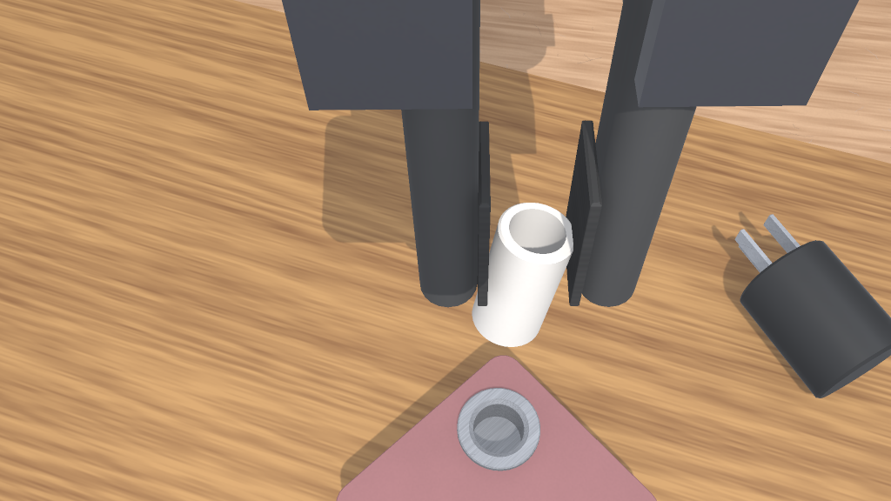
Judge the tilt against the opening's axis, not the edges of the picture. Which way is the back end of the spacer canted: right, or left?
It's canted right.

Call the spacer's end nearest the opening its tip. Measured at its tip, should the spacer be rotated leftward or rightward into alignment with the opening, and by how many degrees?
Rightward, 6°

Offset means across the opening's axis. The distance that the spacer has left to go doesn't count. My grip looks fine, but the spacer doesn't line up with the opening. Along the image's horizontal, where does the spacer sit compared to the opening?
To the left of it.

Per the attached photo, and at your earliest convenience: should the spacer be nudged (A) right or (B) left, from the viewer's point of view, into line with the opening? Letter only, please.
A

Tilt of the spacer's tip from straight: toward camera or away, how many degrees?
Toward, 11°

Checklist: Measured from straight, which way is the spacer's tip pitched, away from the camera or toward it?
The tip is pitched 11° toward the camera.

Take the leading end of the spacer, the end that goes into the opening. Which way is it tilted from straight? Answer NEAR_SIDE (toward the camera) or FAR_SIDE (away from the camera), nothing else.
NEAR_SIDE

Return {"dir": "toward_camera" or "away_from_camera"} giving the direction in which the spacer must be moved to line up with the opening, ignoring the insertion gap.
{"dir": "away_from_camera"}
